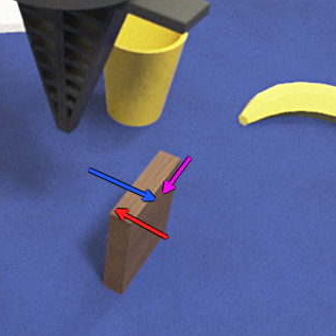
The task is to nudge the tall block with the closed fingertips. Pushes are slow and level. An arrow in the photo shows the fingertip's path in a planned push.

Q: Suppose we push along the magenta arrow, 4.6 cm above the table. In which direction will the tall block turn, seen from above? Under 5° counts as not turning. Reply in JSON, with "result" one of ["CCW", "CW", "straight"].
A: {"result": "straight"}
